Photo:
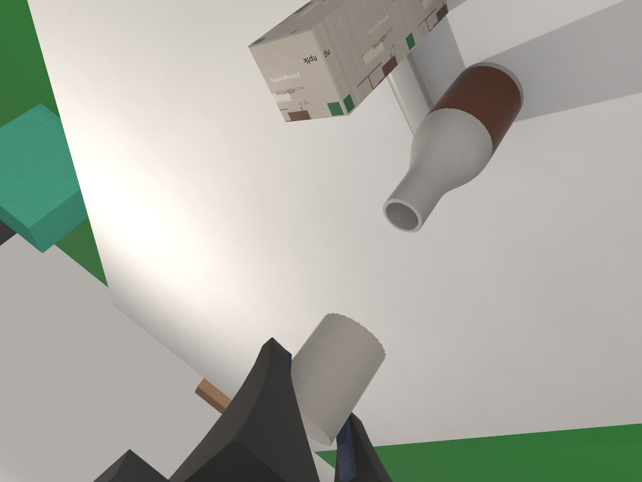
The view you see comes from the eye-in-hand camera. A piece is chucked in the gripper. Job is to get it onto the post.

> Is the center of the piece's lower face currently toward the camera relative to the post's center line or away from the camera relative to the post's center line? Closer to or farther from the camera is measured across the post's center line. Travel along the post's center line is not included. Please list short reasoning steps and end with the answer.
Leading end at (353, 337), post at (401, 216)
Gap along the axis ≈ 56.3 mm
Pushed straight on, it lands at (427, 225)
Its miss has a component of 7.0 px toward the camera
Scale that way ≈ 1.63 px/mm
Offset = 7.0 / 1.63 = 4.3 mm
=> Toward
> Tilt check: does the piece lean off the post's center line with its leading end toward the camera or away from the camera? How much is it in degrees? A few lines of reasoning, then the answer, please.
Leading end at (353, 337)
20 mm back along its center line: (319, 388)
If it were straight, that would be at (320, 388)
The difference has a component of 0.3 px away from the camera
At about 0.96 px/mm, that's 0.3 / 0.96 = 0.3 mm
Its tail end leans asin(0.3 / 20) = 1° that way, so its leading end points toward the camera
=> 1° toward
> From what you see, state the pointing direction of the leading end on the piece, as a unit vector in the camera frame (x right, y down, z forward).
[0.56, -0.67, 0.50]
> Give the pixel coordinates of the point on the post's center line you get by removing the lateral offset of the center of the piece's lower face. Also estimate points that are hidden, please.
(325, 324)
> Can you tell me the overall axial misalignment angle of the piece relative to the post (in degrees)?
1
